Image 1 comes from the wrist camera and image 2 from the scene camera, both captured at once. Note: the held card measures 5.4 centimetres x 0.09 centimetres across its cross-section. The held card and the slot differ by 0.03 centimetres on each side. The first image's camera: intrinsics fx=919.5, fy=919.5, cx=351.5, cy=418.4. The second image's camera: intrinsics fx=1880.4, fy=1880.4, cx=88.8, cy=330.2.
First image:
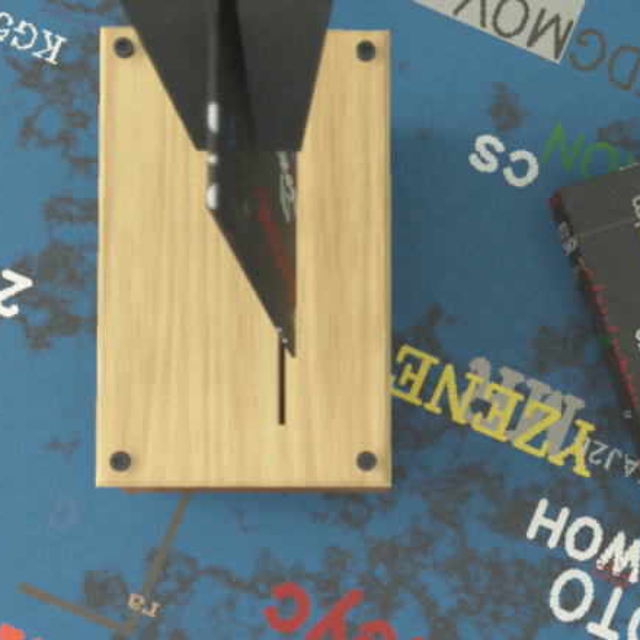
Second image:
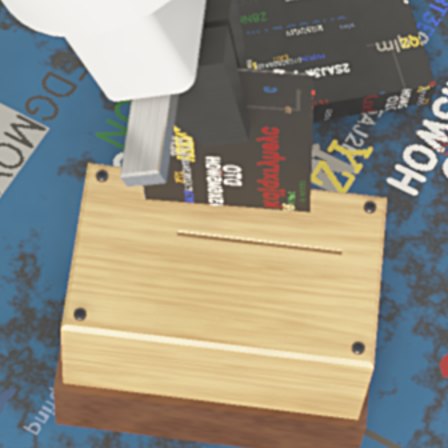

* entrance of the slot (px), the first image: (282, 299)
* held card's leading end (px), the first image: (294, 225)
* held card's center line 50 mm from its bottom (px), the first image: (260, 114)
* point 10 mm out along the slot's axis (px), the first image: (280, 291)
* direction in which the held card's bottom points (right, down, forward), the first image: [0.04, 0.12, 0.99]
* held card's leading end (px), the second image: (226, 205)
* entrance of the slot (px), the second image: (259, 242)
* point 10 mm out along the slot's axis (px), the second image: (261, 227)
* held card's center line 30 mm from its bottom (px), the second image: (224, 161)
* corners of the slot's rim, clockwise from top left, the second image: (179, 231), (339, 250), (339, 254), (179, 235)
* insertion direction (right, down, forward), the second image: [0.01, 0.45, 0.89]
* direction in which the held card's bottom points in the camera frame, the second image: [0.09, 0.39, 0.91]
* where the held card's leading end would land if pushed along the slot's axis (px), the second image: (224, 230)
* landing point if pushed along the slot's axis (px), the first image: (296, 244)

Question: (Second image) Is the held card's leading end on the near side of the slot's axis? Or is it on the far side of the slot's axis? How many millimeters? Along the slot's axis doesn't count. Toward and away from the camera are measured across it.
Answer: far side, 3.0 mm

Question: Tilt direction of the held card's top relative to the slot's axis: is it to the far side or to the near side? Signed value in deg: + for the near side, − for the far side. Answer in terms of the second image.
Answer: 4.1

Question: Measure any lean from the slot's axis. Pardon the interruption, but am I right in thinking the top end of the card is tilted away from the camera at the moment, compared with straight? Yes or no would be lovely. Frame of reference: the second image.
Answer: No

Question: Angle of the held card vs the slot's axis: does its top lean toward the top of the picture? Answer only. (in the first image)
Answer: yes

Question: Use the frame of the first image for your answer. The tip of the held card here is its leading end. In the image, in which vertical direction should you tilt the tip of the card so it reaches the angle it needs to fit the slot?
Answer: Up
